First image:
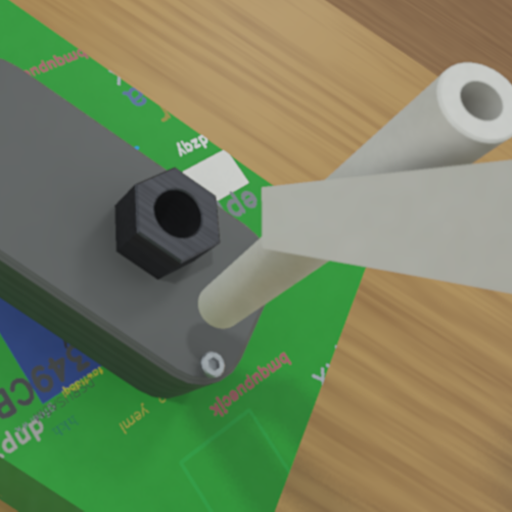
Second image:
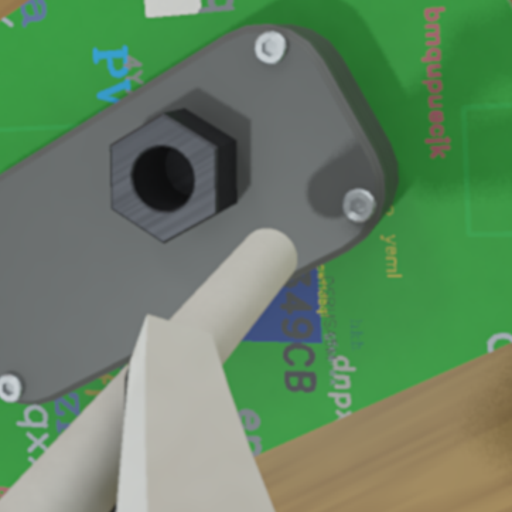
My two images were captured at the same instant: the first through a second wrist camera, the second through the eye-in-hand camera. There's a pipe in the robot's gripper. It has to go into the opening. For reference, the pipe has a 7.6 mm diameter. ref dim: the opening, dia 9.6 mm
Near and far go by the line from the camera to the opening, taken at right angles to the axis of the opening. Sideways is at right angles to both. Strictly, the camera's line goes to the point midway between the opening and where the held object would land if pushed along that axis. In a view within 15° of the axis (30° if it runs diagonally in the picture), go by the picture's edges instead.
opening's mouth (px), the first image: [178, 212]
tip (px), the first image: [220, 305]
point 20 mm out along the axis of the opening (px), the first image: [234, 165]
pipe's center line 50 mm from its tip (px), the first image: [380, 179]
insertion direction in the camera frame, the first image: [-0.31, 0.35, 0.88]
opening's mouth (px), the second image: [162, 179]
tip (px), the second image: [269, 255]
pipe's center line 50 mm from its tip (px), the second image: [101, 453]
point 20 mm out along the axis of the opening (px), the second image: [109, 200]
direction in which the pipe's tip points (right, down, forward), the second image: [0.39, -0.29, 0.87]
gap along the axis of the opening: 9 mm
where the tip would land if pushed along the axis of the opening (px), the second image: [285, 242]
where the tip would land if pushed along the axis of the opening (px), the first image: [195, 319]
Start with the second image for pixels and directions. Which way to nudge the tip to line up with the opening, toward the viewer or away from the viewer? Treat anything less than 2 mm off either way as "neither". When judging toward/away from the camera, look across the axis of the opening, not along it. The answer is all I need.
away
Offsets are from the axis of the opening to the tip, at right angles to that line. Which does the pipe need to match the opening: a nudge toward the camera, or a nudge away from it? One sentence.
It needs a nudge away from the camera.
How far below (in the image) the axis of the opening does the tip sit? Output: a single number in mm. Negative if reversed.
17
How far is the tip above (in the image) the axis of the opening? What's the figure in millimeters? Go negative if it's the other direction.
-17
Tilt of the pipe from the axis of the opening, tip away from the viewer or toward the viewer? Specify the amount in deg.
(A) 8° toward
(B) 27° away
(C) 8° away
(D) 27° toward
A
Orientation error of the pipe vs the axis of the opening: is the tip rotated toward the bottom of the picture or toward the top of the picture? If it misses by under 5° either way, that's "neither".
up
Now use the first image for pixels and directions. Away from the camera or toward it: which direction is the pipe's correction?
Away from the camera.
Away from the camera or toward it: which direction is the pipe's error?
Toward the camera.
